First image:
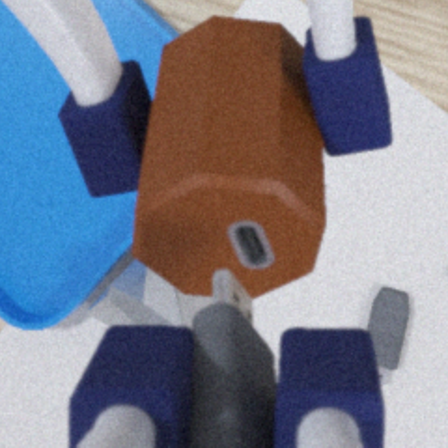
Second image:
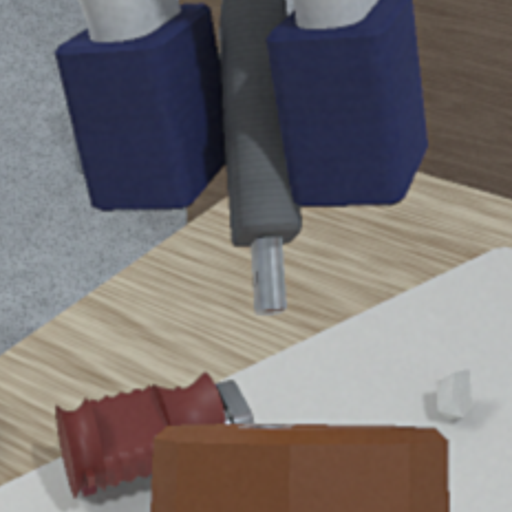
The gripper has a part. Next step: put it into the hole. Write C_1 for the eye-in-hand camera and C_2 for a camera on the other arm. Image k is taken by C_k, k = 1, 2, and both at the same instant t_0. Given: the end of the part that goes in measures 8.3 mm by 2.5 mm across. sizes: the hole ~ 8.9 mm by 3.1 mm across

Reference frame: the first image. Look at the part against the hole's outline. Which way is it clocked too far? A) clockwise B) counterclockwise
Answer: B
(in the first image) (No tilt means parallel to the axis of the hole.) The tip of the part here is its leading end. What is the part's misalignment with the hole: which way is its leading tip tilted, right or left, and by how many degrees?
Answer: Left, 4 degrees
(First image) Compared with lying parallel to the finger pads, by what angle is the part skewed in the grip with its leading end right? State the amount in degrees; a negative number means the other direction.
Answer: -5
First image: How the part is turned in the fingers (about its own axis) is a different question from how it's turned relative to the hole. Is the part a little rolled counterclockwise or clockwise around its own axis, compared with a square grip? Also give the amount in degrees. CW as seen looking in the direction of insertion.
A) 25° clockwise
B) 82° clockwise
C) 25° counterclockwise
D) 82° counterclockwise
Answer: C
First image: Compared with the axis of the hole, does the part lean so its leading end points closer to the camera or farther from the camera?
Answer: farther
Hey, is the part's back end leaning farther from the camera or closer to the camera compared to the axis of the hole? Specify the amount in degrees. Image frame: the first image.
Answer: 4° closer
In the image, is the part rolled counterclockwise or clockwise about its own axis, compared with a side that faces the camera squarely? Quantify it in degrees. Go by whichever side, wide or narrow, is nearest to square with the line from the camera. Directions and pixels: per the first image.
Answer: 26° counterclockwise
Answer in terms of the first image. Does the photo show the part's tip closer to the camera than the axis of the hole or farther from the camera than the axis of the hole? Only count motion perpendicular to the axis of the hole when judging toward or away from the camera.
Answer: closer
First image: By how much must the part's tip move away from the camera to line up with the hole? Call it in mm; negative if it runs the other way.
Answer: 5.1
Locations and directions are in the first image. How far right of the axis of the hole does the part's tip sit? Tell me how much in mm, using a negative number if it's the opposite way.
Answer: -2.2
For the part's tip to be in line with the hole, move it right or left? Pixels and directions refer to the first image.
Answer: right
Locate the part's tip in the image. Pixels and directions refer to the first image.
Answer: [233, 288]
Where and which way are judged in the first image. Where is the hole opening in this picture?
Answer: [251, 245]
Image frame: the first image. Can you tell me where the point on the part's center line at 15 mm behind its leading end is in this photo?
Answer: [235, 398]
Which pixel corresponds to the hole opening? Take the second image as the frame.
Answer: [267, 426]
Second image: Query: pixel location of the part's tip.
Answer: [270, 313]
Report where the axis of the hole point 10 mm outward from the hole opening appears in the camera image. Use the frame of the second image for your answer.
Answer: [269, 322]
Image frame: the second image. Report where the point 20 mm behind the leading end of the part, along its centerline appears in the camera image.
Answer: [257, 106]
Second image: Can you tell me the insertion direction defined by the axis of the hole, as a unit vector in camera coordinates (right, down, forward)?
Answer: [-0.01, 0.98, -0.21]
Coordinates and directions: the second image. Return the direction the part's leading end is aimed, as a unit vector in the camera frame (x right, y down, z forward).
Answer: [0.08, 0.98, -0.16]
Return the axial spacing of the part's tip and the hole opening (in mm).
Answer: 10.4
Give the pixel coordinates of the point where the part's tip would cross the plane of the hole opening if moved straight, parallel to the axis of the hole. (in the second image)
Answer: [267, 427]
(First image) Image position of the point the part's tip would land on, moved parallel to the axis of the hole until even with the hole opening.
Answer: [236, 221]
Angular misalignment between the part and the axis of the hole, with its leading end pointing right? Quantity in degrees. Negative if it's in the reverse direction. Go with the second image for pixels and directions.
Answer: 5
